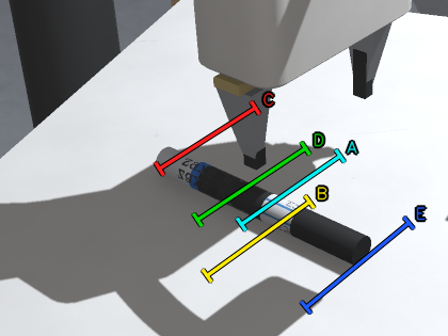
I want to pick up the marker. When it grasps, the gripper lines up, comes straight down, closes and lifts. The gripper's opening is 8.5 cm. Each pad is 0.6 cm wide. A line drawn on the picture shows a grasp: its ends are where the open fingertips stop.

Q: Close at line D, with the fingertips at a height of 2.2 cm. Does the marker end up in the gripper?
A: No
